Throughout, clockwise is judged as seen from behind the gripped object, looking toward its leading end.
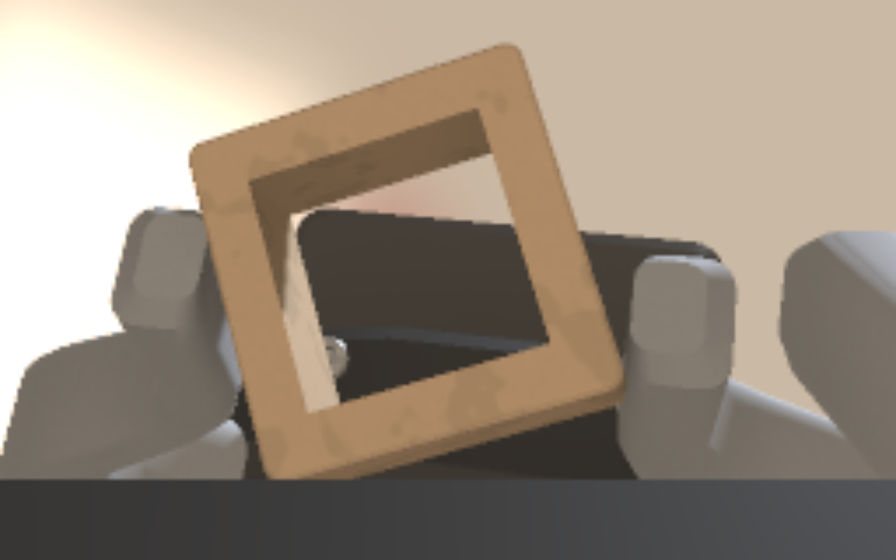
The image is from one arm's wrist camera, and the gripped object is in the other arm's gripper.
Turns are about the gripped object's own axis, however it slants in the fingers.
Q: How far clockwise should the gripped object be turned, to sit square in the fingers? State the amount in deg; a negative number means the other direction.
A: -22.2
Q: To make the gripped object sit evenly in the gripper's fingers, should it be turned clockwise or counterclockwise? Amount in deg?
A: Counterclockwise, 22.2°
